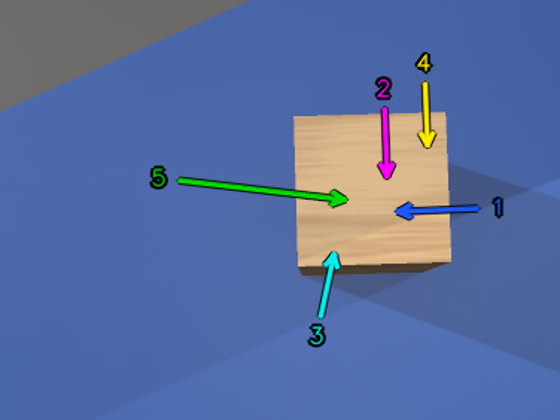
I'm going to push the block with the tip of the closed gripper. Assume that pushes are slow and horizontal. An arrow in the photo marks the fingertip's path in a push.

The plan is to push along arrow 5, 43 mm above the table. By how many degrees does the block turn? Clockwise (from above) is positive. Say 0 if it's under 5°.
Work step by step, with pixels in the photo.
The push goes from (179, 180) to (344, 199).
In the photo, it goes mostly right.
The center of mass is at (365, 203).
The push's line passes through the center of mass.
Pushing right, through the center of mass, slides it with almost no turn.
Answer: 0
